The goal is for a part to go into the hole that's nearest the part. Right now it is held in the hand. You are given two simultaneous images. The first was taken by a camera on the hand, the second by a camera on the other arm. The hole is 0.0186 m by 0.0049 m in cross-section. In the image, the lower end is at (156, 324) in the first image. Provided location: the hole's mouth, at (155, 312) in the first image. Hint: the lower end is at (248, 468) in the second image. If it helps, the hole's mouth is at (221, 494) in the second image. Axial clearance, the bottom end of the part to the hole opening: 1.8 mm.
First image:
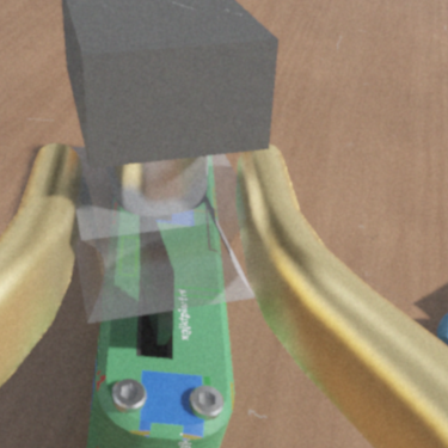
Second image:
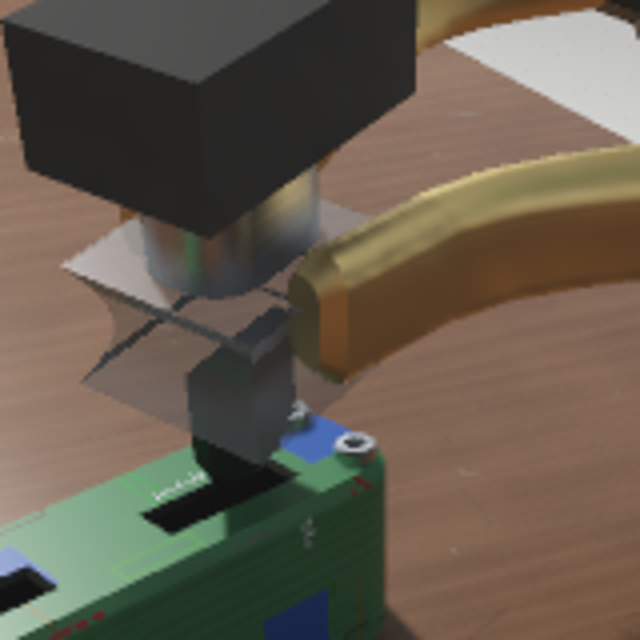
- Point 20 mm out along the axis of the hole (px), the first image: (171, 234)
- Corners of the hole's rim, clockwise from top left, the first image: (143, 273), (168, 276), (168, 355), (140, 352)
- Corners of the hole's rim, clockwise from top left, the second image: (147, 515), (266, 460), (292, 474), (172, 530)
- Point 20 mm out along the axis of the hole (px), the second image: (209, 342)
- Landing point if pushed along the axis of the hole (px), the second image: (249, 481)
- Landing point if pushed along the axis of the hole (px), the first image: (154, 331)
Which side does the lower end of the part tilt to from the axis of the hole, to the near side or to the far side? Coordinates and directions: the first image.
Near side
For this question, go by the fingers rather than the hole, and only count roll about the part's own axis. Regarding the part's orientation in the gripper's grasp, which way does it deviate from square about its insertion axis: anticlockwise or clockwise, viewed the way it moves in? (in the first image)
Anticlockwise
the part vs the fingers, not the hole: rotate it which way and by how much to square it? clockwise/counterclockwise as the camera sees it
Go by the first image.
clockwise, 12°
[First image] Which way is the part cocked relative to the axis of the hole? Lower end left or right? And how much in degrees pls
Right, 9°
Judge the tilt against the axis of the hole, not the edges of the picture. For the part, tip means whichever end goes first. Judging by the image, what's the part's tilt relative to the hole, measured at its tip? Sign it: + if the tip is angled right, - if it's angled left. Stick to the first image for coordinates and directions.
9°
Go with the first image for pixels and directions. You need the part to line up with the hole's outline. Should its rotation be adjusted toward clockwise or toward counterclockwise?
It should be adjusted toward clockwise.
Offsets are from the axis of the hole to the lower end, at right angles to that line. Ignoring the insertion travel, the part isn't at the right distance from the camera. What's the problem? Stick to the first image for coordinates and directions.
It's too close to the camera.
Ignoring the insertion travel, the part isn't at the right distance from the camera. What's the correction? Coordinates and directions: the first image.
Move it farther from the camera.
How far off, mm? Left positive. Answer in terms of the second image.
-4 mm
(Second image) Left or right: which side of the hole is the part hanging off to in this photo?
right
